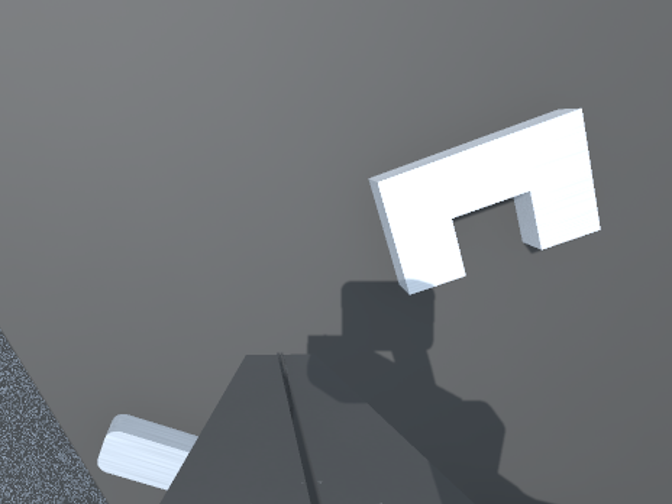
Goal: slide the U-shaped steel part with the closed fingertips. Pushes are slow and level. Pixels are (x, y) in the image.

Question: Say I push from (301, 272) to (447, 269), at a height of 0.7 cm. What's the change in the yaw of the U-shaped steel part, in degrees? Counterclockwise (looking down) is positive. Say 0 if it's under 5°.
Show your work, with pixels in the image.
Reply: In the image, it goes mostly right.
The center of mass is at (481, 196).
The push's line passes below the center of mass.
Pushing right, below the center of mass, turns it counterclockwise.
Answer: 24
